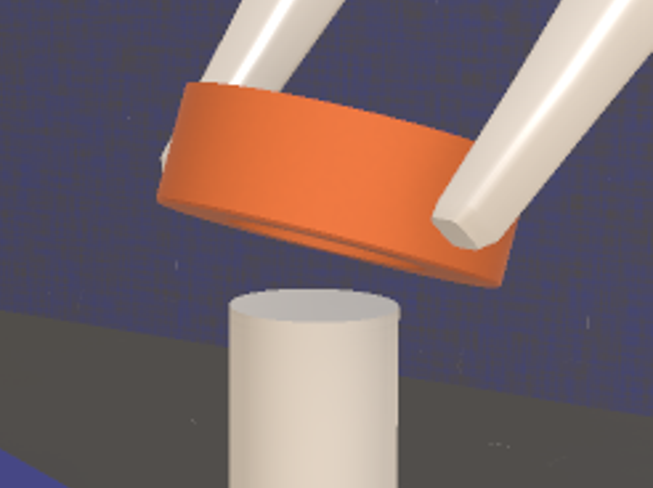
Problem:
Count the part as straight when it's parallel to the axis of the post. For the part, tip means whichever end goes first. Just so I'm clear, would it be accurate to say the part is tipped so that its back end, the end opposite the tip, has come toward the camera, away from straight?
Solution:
No
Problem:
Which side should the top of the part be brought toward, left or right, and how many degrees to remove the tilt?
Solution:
Left, 14.0°
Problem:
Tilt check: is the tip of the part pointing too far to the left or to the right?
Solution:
left
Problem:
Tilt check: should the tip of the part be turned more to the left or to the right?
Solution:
right
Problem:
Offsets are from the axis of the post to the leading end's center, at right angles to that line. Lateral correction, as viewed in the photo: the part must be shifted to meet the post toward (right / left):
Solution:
Left
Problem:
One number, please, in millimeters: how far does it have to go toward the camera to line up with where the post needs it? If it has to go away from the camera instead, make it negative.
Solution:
-6.5 mm
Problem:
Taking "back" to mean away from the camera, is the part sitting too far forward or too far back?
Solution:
too far forward
